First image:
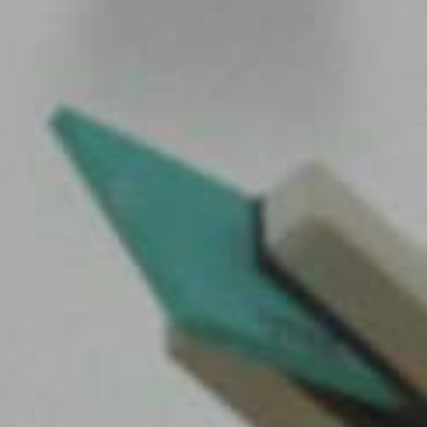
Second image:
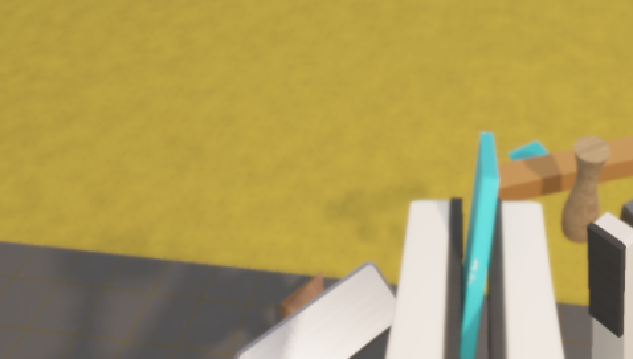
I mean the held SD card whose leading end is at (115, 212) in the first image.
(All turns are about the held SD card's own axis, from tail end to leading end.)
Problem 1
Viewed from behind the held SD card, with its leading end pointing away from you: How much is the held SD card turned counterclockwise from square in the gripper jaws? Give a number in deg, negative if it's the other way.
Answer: -7

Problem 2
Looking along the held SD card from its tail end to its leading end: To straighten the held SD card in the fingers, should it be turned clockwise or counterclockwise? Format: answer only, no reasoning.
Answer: counterclockwise

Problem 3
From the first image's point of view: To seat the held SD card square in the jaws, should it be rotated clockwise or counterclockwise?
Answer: clockwise

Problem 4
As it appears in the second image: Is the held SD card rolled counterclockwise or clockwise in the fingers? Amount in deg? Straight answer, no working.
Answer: clockwise, 7°
